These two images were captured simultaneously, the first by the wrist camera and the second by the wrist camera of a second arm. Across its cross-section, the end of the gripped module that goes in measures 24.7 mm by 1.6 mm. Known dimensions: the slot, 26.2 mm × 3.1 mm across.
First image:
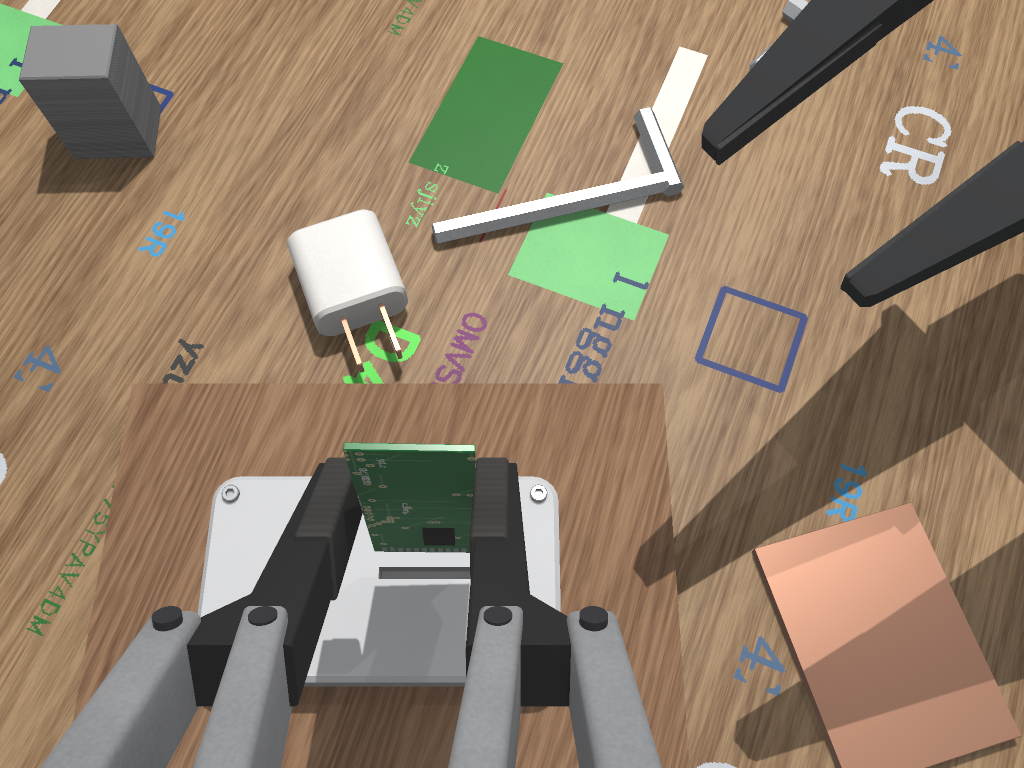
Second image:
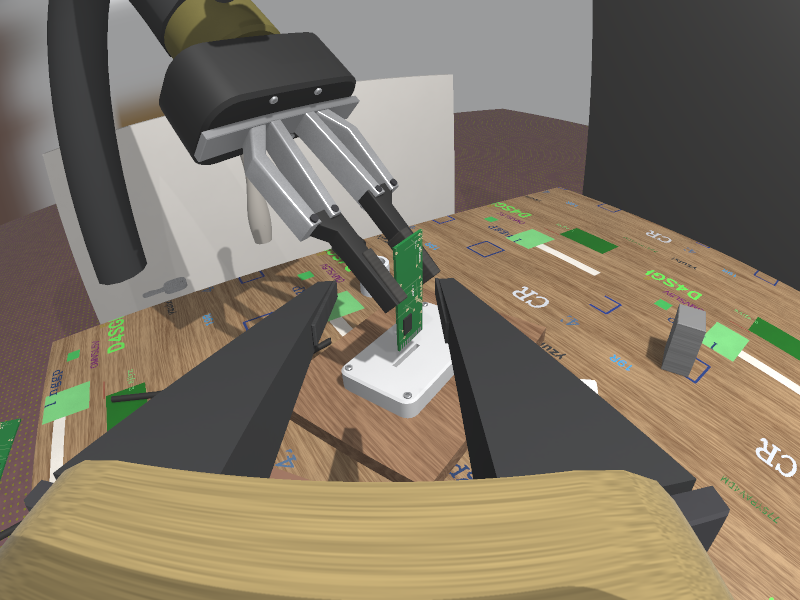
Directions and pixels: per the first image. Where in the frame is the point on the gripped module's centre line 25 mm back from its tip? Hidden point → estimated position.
x=419, y=519
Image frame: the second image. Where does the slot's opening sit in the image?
x=406, y=355
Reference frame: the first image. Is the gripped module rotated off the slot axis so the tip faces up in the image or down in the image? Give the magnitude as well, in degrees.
3.1° down
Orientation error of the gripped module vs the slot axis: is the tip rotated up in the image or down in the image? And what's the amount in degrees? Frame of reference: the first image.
3.1° down
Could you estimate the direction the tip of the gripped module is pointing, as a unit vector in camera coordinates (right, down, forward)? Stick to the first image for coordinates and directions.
[-0.05, 0.44, 0.90]
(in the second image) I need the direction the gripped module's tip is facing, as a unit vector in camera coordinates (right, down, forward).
[0.04, 0.81, 0.58]
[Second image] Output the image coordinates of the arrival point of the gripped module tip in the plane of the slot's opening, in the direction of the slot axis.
x=411, y=356
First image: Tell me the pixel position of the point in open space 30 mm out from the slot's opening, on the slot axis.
x=417, y=547
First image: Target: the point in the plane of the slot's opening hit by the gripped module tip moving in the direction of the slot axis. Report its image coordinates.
x=427, y=560
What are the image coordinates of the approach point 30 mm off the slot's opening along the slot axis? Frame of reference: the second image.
x=404, y=315
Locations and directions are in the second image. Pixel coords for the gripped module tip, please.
x=410, y=339
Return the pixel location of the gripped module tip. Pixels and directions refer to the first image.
x=423, y=549
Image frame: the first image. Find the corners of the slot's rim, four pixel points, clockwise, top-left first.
x=379, y=567, x=476, y=567, x=476, y=578, x=378, y=578
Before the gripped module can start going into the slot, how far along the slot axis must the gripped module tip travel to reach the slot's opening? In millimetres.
13.4 mm
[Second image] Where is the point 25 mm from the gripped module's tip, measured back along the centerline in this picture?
x=409, y=307
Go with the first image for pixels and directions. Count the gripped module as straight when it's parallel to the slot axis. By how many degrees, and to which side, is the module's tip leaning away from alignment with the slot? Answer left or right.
2.9 degrees, left
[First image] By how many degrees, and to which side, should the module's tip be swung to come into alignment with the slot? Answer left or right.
2.9 degrees, right
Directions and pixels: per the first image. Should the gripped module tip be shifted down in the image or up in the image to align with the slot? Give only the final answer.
down
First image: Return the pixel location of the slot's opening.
x=427, y=572
